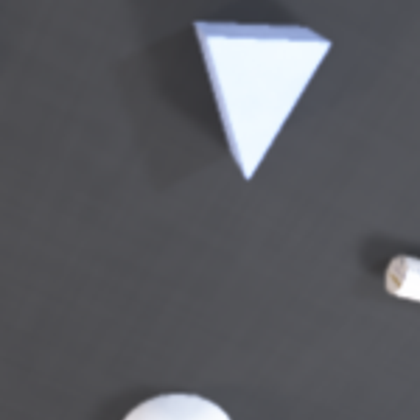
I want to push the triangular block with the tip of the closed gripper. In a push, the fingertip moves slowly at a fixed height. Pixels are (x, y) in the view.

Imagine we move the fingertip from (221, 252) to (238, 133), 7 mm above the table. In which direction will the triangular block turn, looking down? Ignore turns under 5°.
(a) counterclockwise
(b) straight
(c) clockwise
b
